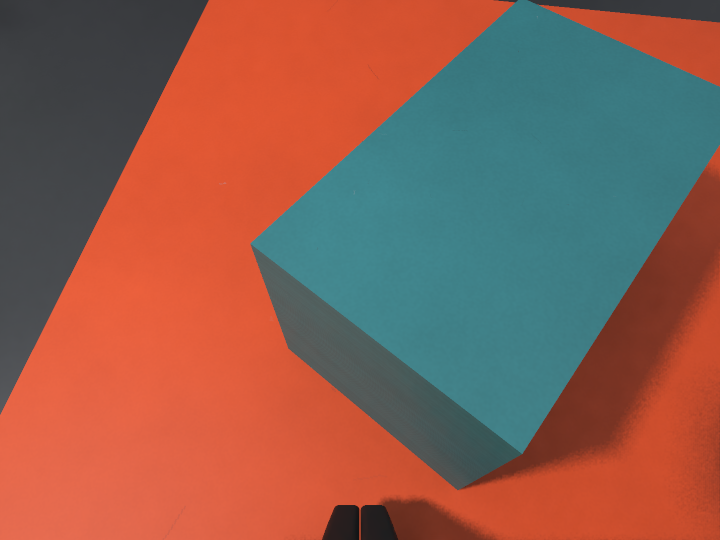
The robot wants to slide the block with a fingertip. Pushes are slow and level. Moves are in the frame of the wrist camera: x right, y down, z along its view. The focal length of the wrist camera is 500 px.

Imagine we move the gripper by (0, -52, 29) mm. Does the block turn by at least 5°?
Yes.
